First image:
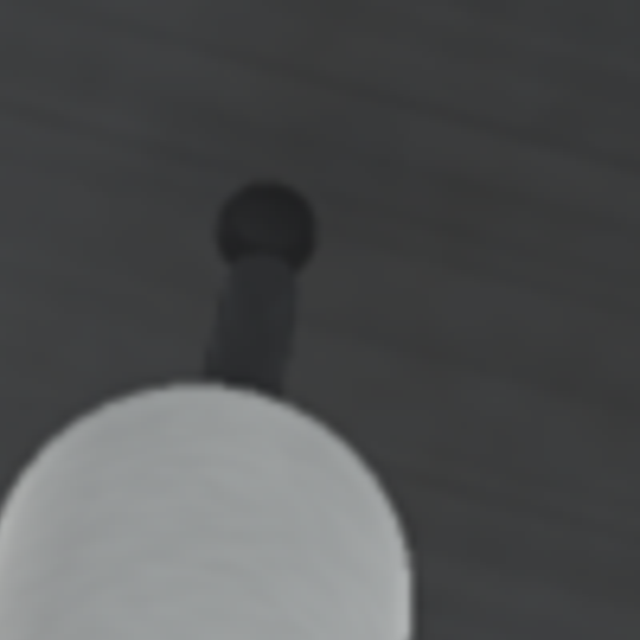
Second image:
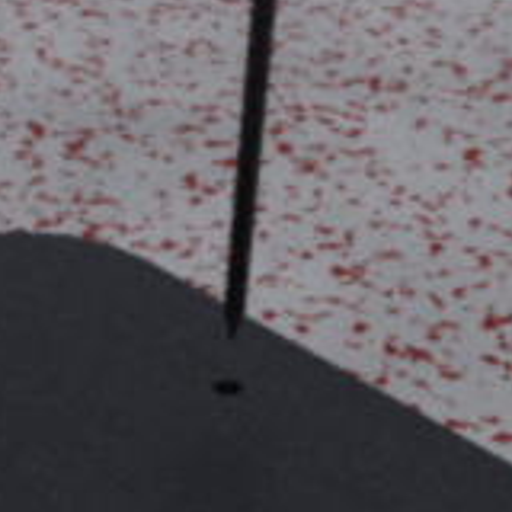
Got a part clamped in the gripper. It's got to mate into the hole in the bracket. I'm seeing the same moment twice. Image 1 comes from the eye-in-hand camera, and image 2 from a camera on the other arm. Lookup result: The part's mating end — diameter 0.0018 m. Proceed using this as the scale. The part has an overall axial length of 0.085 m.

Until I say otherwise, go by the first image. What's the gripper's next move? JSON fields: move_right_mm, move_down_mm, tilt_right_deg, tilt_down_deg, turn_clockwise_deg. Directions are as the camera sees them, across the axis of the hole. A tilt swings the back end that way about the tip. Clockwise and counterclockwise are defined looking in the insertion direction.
{"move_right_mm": -0.1, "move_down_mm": -0.1, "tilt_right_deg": 0, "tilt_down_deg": 0, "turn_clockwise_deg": 0}
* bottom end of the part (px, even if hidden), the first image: [265, 270]
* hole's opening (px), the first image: [266, 232]
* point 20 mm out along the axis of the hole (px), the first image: [230, 407]
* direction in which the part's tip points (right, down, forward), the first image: [0.06, -0.23, 0.97]
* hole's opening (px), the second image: [227, 387]
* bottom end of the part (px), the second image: [231, 339]
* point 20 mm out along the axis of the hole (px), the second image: [250, 154]
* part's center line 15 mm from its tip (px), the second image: [248, 162]
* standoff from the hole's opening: 4.3 mm
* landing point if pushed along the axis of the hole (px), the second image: [226, 386]
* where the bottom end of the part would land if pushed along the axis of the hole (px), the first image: [272, 236]

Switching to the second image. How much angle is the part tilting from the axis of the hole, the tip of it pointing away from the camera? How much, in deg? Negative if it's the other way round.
0
